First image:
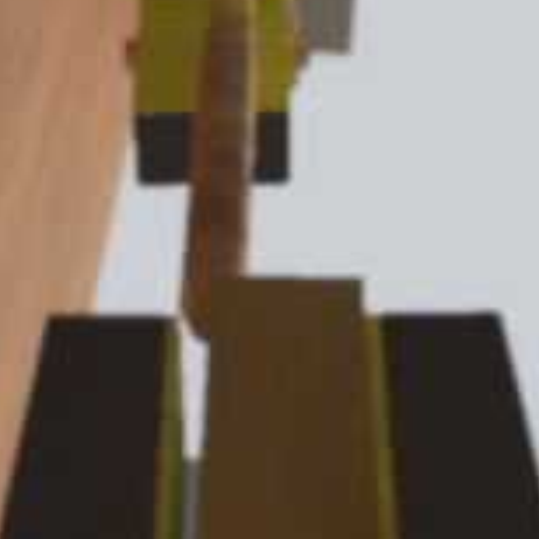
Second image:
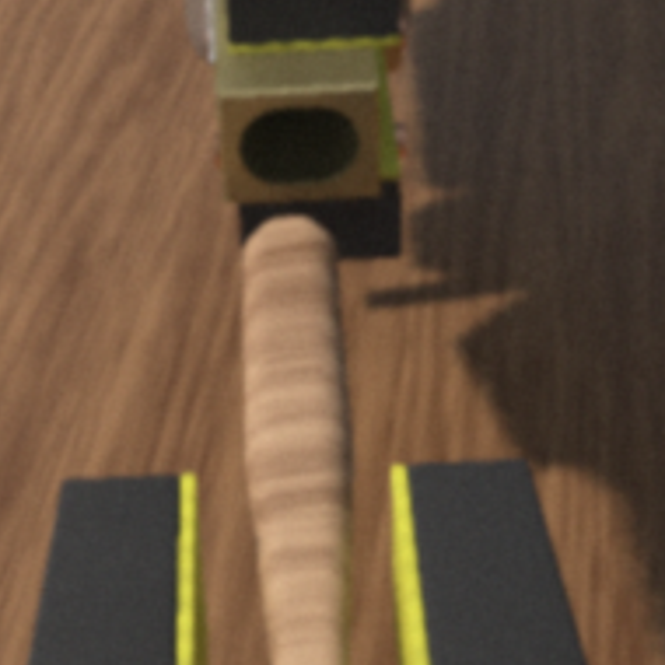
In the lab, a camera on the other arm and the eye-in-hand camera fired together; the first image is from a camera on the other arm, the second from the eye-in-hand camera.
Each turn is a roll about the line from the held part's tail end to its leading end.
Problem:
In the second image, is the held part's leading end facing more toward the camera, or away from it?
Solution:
away

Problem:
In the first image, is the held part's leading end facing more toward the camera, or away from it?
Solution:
toward
